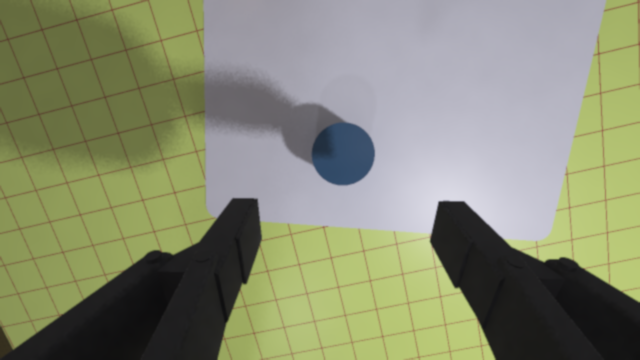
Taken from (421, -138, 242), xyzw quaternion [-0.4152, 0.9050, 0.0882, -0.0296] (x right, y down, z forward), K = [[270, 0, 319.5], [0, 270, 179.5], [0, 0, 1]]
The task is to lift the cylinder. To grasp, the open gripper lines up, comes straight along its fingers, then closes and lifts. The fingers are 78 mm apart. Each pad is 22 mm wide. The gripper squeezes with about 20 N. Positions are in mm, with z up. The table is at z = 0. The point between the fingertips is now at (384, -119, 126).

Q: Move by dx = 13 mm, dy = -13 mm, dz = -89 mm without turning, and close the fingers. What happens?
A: It's held firmly, and lifts cleanly.

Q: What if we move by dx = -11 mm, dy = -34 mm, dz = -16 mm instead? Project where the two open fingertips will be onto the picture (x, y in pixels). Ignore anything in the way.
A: (332, 182) and (489, 184)

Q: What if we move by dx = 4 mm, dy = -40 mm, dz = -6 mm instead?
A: (321, 154) and (495, 156)

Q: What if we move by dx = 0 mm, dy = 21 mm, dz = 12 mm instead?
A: (216, 259) and (403, 263)

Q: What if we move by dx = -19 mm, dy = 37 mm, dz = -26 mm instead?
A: (247, 268) and (383, 271)

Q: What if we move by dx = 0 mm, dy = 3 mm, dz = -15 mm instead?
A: (262, 213) and (416, 216)

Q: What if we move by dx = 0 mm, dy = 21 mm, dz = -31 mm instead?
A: (246, 224) and (382, 226)

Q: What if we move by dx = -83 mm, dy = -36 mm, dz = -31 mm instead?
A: (413, 266) and (547, 269)

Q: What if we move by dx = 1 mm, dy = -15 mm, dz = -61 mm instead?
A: (297, 173) and (414, 175)
